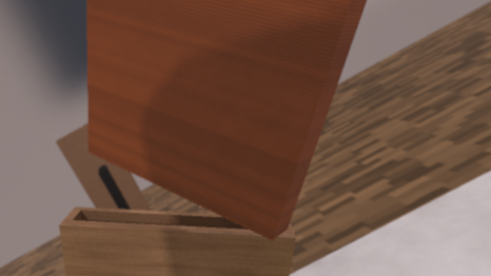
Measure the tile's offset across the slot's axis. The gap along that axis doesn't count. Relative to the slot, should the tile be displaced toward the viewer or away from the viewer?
Away from the viewer

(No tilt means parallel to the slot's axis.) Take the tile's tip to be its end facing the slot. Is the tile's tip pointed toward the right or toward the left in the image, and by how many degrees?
Toward the left, 6°

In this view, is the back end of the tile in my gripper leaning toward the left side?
No

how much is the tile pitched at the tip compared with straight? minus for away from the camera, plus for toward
-8°

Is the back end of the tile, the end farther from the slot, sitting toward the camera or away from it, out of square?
Toward the camera

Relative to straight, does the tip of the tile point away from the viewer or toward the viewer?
away

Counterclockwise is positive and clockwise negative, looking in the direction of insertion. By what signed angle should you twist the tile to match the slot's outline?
+33°

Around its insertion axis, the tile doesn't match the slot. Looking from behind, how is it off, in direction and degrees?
Clockwise by 33°

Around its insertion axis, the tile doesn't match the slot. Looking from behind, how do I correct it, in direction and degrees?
Counter-clockwise by 33°
